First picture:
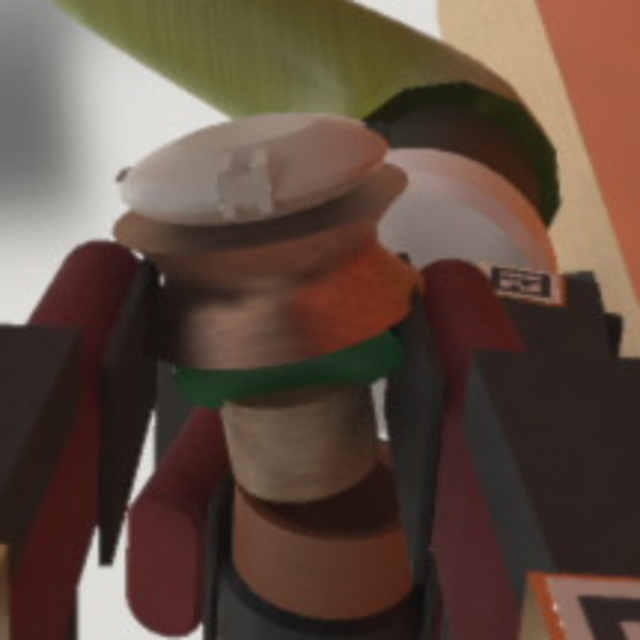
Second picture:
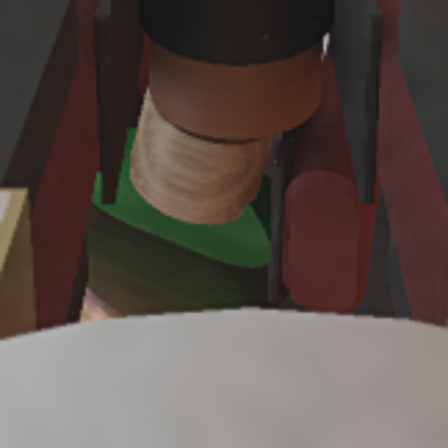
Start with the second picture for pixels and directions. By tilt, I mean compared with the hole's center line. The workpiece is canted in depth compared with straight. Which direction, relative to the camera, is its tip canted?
Toward the camera

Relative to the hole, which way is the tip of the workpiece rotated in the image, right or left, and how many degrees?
Right, 13 degrees

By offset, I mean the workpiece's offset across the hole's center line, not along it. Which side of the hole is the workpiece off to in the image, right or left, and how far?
Left, 3 mm

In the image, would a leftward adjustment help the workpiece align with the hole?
No
